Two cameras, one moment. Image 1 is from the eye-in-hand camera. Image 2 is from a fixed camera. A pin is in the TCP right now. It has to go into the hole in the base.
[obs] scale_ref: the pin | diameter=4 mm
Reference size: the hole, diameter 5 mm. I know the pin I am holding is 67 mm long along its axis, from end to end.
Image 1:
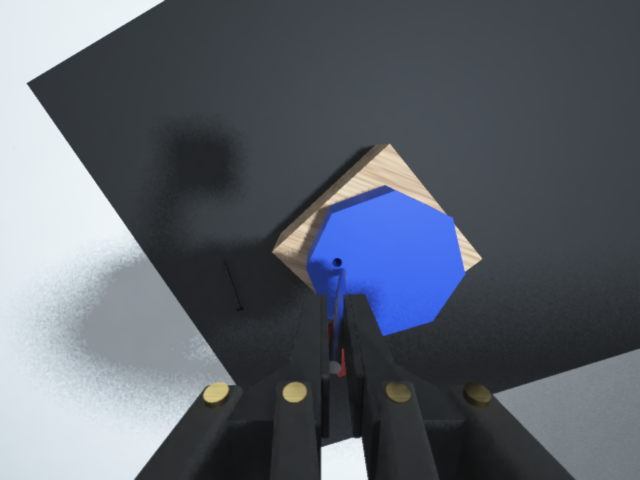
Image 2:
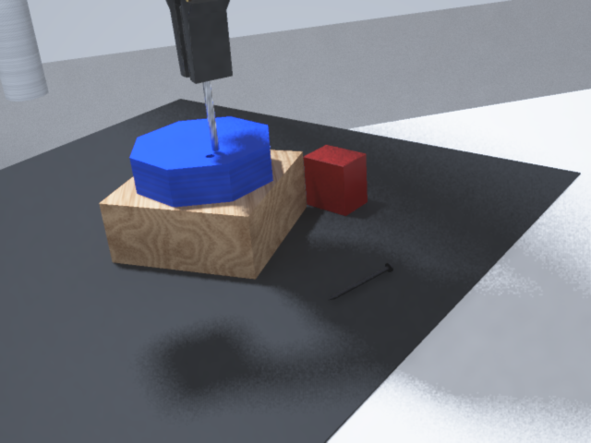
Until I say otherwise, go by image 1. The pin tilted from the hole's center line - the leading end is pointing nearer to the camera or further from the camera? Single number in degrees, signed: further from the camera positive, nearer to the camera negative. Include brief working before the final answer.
Leading end at [343, 272]
50 mm back along its center line: [337, 331]
If it were straight, that would be at [354, 337]
The difference has a component of 8.5 px nearer to the camera
At about 2.55 px/mm, that's 8.5 / 2.55 = 3.3 mm
Its tail end leans asin(3.3 / 50) = 4° that way, so its leading end points further from the camera
=> 4

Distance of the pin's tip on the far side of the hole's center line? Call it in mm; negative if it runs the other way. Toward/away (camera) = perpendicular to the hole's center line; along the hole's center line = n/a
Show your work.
Image 1: leading end at [343, 272], hole at [337, 262]
Image 2: leading end at [215, 149], hole at [210, 156]
Let g be the gap along the axis, d the offset away from image 1's camera, and s the offset to the right in image 1
s ≈ 2.1 mm
In image 1 it looks 5.3 mm out along the axis: 0.4 g + 0.92 d - 0.02 s = 5.3
In image 2 it looks 3.1 mm out along the axis: 0.93 g + 0.17 d + 0.32 s = 3.1
Solving: g = 1.7 mm, d = 5.1 mm
=> 5.1

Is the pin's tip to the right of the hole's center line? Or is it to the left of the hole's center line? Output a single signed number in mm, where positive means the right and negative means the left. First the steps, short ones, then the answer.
Leading end at [343, 272], hole at [337, 262]
Gap along the axis ≈ 1.7 mm
Pushed straight in, it lands at [342, 271]
Its miss has a component of 4.1 px to the right
Scale that way ≈ 1.98 px/mm
Offset = 4.1 / 1.98 = 2.1 mm
=> 2.1
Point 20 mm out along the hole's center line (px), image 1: [339, 280]
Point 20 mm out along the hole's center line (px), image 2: [205, 119]
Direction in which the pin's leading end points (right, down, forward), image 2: [0.06, 0.82, 0.56]
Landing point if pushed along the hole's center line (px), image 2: [216, 152]
